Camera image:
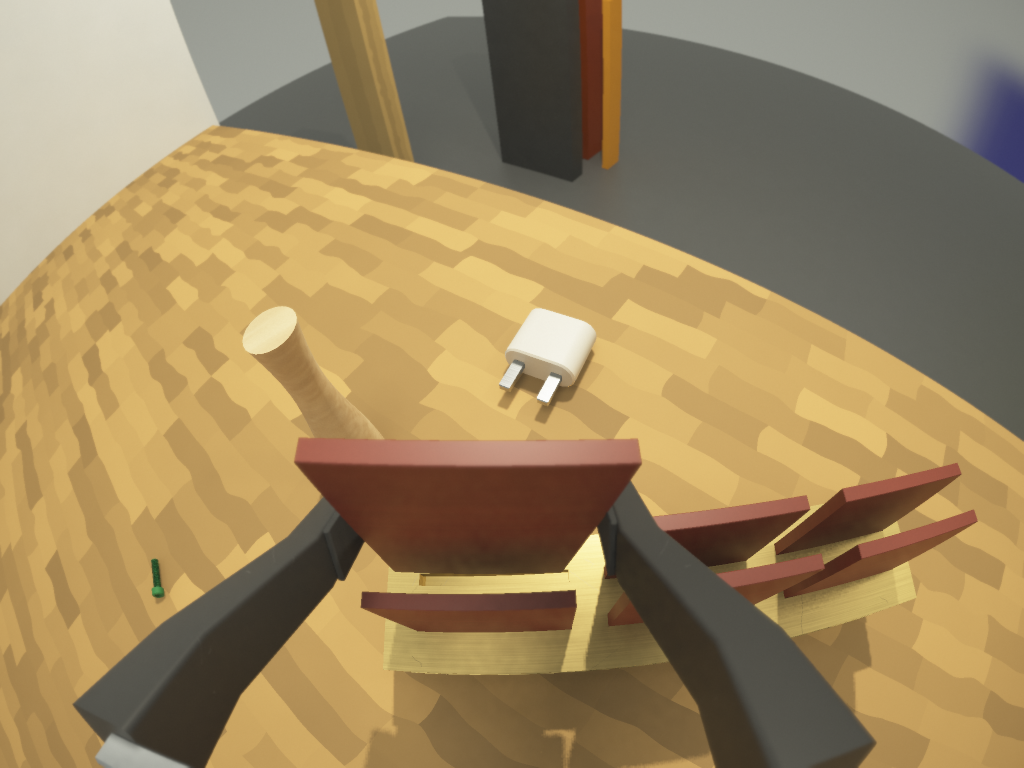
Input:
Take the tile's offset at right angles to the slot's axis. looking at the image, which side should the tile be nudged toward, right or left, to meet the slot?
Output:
right
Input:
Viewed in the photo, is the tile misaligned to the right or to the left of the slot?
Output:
Left
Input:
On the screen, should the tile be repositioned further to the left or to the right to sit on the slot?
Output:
It should be repositioned further to the right.
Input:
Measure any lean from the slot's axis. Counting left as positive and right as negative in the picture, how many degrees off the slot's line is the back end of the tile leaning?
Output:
-8°
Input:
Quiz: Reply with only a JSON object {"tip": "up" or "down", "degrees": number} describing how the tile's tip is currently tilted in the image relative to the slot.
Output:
{"tip": "up", "degrees": 2}
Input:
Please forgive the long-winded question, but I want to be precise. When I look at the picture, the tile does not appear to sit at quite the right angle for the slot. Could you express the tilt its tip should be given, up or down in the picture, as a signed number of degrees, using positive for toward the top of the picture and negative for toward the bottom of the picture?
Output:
-2°
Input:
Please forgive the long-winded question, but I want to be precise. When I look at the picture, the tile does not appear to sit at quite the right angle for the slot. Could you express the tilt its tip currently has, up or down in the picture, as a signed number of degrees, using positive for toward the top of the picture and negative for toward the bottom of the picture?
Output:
+2°
